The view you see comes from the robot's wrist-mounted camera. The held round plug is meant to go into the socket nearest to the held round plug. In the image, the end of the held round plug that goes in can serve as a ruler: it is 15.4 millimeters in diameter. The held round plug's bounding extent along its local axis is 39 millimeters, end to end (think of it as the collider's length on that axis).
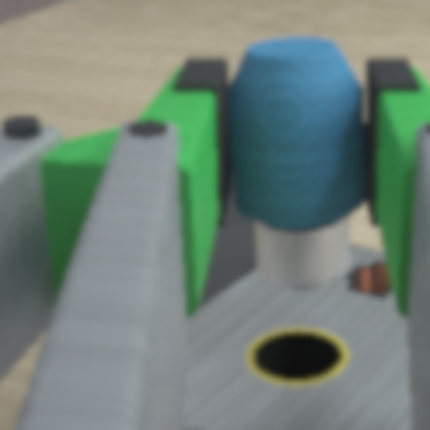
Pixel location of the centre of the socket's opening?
(297, 355)
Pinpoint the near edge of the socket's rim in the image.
(297, 381)
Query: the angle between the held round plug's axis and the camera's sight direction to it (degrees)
61°
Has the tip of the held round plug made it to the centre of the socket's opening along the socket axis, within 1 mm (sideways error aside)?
no
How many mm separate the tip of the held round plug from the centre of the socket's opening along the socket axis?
17.0 mm
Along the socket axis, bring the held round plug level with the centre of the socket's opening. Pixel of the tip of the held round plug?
(306, 355)
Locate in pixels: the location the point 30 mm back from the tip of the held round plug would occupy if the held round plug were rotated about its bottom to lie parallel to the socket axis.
(301, 105)
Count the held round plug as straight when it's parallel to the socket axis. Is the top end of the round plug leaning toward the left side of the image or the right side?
Left side
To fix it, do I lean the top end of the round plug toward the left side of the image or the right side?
Right side
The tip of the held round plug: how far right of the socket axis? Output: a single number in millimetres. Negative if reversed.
1.6
